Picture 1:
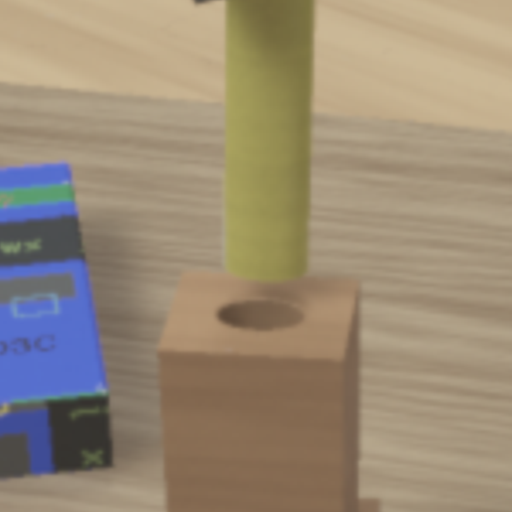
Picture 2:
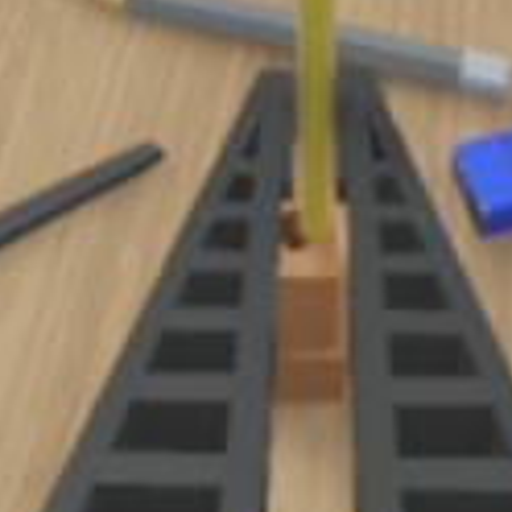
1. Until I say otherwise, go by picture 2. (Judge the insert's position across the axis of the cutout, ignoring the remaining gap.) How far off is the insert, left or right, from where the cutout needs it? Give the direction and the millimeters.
3.0 mm right
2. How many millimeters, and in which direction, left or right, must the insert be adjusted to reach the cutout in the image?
3.0 mm, left
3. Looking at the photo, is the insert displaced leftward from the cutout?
No
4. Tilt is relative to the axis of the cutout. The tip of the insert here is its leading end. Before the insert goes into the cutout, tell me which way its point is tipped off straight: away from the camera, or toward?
Away
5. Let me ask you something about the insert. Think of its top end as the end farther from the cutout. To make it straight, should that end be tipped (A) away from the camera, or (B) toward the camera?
A
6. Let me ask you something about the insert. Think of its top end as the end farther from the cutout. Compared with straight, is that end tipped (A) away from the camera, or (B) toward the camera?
B
